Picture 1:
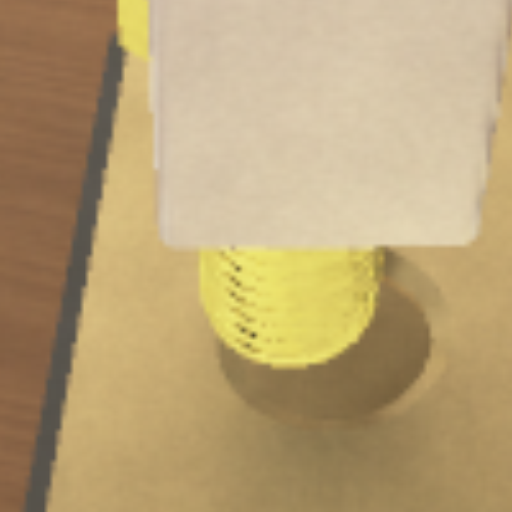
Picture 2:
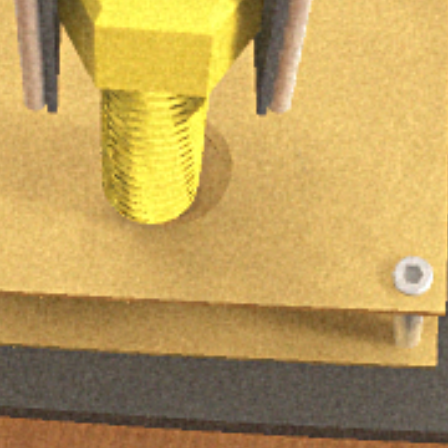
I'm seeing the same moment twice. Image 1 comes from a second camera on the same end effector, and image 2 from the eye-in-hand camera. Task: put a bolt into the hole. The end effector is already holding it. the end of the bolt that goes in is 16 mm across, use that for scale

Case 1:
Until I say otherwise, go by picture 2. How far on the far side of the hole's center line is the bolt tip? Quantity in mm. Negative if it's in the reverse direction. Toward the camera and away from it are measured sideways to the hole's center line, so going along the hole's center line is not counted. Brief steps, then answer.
Picture 2: tip at (150,182), hole at (169,167)
Picture 1: tip at (289,290), hole at (334,334)
Let g be the gap along the axis, d the offset away from picture 2's camera, and s the offset to the right in picture 2
s ≈ -3.9 mm
In picture 2 it looks -1.3 mm out along the axis: 0.41 g + 0.91 d + 0.02 s = -1.3
In picture 1 it looks 4.3 mm out along the axis: 0.61 g + 0.19 d - 0.77 s = 4.3
Solving: g = 3.0 mm, d = -2.7 mm
So: -2.7
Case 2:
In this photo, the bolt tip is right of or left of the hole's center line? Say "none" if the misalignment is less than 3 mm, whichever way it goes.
Left
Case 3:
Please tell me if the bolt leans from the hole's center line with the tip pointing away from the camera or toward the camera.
Toward
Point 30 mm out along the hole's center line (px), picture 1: (306,103)
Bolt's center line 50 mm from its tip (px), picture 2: (159,2)
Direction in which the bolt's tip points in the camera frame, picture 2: [-0.03, 0.49, 0.87]
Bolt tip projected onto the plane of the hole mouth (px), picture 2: (152,189)
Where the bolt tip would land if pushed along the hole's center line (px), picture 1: (292,310)
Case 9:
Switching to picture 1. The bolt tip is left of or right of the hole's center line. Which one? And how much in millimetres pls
Left, 3.4 mm
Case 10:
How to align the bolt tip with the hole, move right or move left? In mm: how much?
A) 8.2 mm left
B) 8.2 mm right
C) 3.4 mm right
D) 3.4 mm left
C
